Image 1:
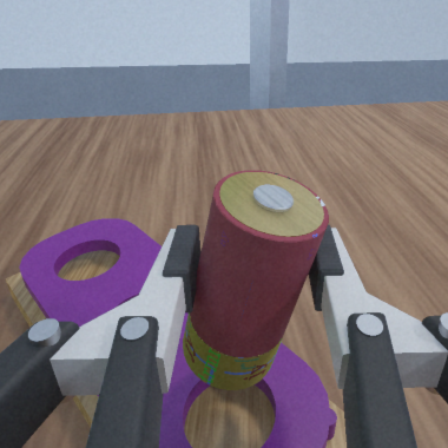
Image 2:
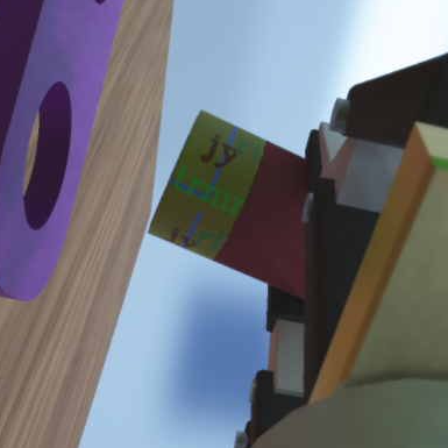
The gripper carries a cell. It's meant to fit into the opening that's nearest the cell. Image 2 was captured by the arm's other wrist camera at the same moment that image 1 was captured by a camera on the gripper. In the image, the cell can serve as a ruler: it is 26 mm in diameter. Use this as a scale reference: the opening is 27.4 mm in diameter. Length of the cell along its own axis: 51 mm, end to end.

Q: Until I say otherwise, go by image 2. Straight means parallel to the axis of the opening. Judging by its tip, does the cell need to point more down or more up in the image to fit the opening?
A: down

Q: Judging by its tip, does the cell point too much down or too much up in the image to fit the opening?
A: up

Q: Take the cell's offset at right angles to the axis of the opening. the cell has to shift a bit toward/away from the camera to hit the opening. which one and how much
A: toward, 4.3 mm

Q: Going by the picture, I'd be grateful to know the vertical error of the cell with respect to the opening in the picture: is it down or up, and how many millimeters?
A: Up, 2.2 mm

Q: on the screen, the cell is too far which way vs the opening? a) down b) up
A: b

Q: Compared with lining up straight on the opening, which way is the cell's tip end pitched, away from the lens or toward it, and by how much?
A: Toward the lens, 4°

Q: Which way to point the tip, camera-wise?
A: Away from the camera.
